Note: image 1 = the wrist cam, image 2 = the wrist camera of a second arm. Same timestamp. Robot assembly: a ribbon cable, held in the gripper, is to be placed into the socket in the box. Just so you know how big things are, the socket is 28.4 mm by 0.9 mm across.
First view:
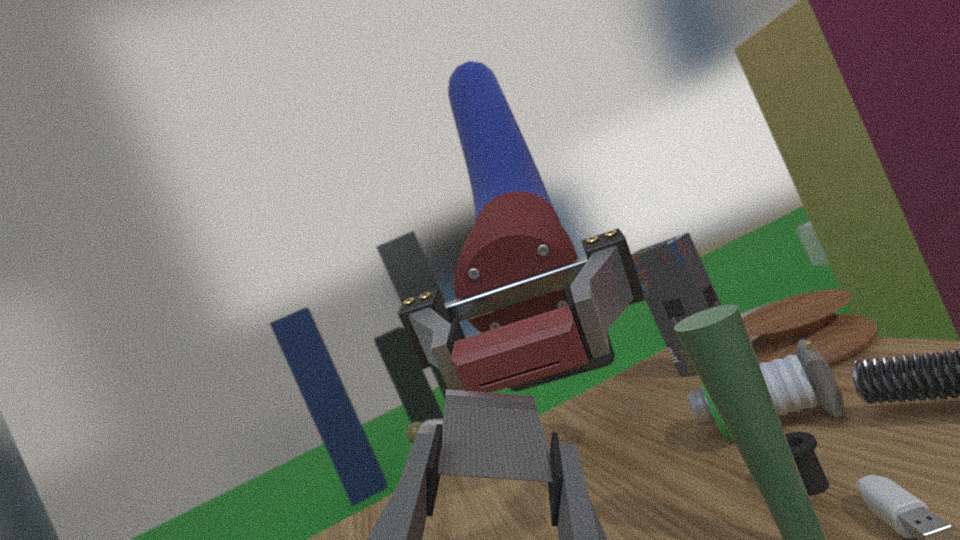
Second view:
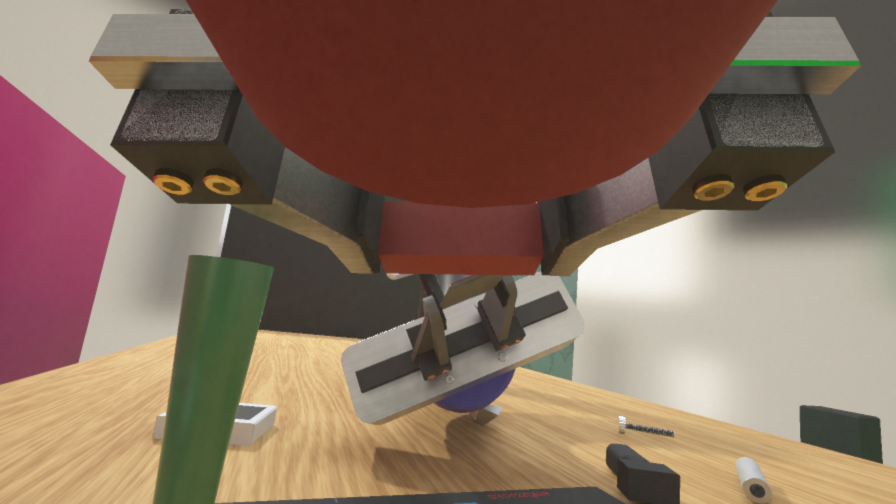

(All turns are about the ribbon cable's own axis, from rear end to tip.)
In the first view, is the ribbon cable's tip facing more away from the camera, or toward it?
Away
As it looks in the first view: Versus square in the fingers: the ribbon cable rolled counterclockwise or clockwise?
Clockwise
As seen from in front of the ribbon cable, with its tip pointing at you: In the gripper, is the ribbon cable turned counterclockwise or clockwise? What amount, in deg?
Counterclockwise, 3°
